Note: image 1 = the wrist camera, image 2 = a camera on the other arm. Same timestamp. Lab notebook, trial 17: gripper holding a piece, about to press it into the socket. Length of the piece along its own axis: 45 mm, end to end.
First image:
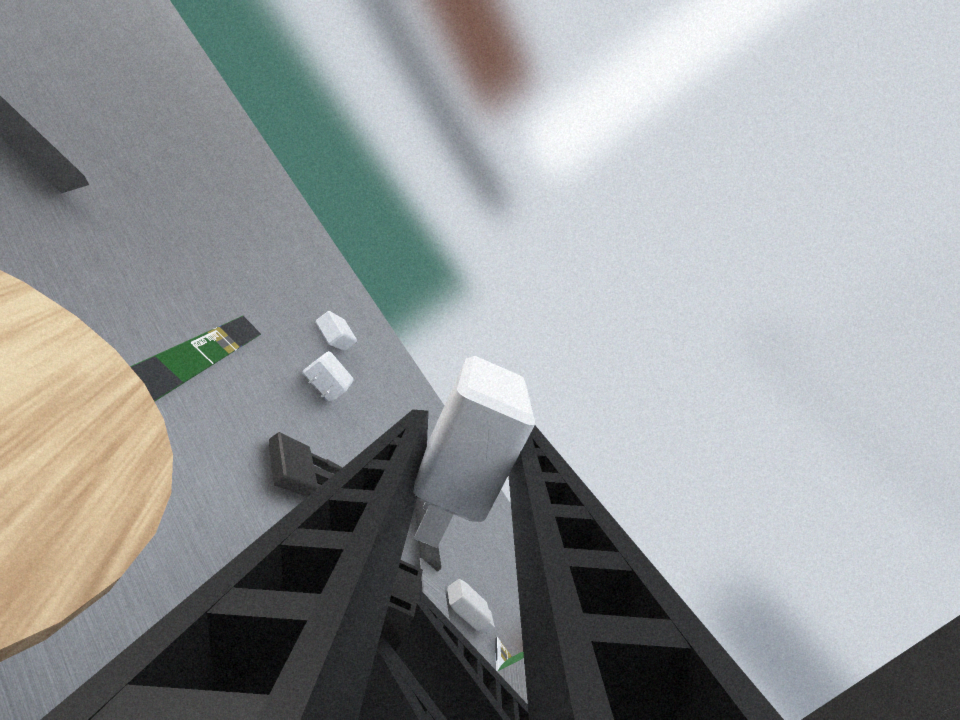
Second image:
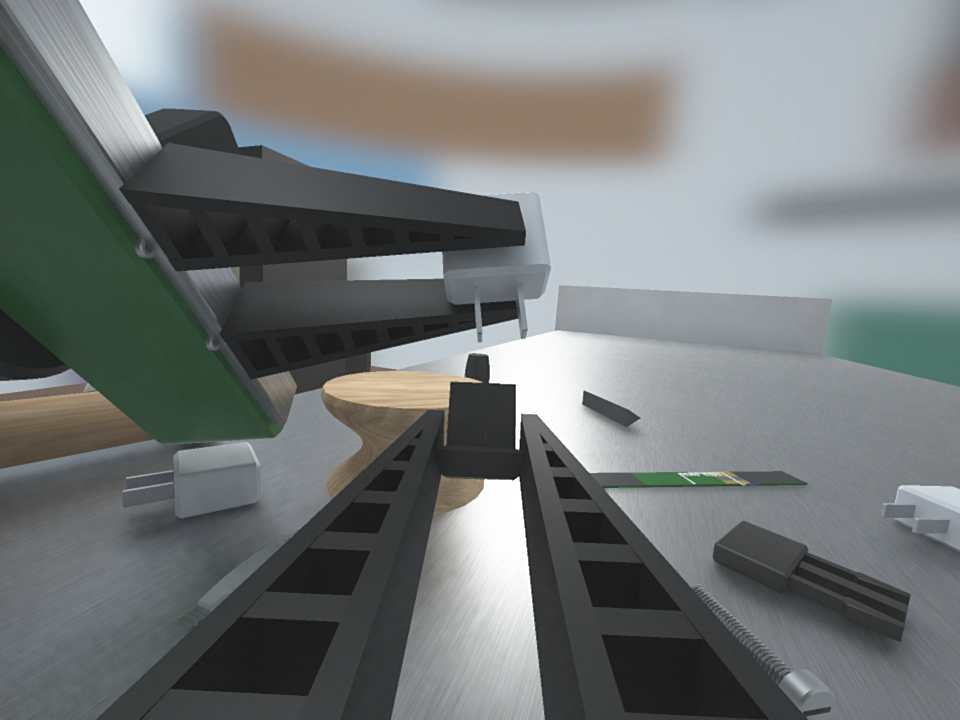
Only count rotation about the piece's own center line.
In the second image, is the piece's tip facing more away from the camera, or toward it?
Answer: toward
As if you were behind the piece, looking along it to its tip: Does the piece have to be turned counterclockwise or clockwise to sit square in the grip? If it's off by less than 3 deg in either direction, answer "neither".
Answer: neither
